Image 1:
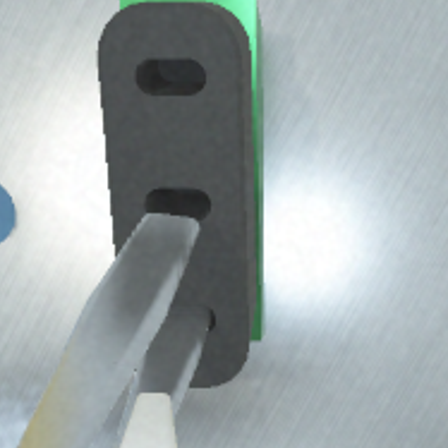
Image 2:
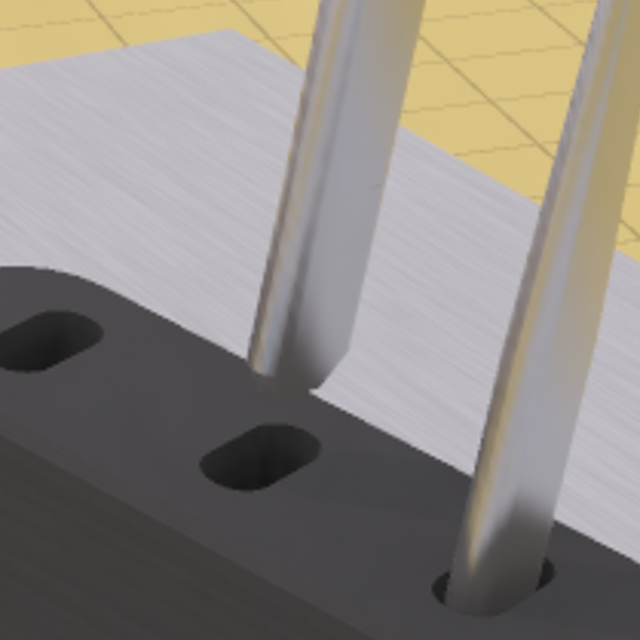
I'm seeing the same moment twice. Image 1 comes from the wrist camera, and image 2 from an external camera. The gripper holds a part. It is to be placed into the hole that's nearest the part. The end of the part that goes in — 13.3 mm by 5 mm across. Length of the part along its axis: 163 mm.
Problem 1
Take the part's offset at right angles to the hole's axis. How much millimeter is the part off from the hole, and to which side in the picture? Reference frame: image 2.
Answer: 1.6 mm to the right

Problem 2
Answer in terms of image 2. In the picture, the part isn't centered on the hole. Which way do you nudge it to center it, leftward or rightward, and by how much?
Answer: Leftward, 1.6 mm

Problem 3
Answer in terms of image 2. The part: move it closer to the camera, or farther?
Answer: Farther

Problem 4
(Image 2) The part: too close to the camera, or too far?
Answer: Too close

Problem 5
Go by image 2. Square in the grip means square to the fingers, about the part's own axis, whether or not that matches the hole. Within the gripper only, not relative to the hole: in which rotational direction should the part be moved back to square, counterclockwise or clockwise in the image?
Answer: Counterclockwise

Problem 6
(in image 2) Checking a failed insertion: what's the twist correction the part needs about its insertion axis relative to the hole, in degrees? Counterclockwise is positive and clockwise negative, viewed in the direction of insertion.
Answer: 8°
